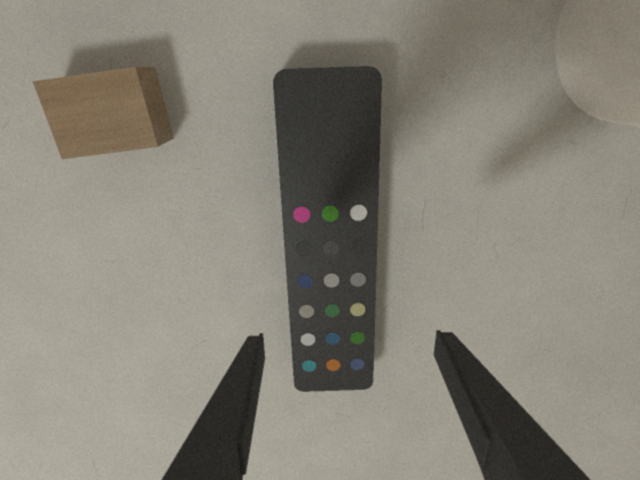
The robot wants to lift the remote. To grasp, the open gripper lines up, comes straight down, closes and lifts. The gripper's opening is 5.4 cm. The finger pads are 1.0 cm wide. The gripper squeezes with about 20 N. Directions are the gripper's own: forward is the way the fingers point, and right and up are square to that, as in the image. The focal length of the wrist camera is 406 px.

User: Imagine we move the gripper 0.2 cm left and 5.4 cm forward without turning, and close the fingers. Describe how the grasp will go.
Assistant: The fingers miss it, and close on air.

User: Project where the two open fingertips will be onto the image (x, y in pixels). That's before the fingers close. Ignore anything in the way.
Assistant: [274, 268] and [397, 265]

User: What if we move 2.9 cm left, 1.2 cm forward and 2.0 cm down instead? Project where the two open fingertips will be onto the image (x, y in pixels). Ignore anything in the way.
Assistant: [192, 370] and [340, 367]

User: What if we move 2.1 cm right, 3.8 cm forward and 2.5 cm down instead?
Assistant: [327, 336] and [453, 334]

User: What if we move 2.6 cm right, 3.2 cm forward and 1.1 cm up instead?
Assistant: [340, 267] and [482, 265]
